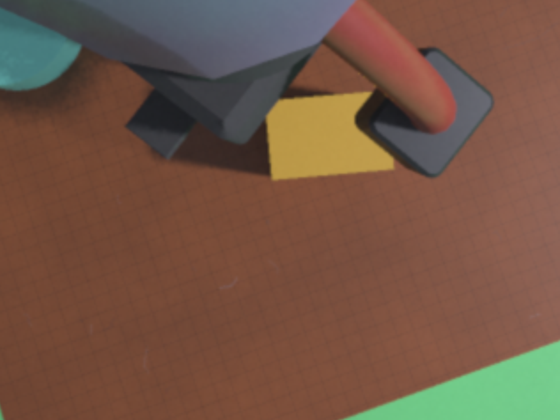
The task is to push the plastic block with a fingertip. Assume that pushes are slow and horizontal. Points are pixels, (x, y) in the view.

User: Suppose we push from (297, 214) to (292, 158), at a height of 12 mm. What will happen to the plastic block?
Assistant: It slides, and turns clockwise by about 25° (seen from above).
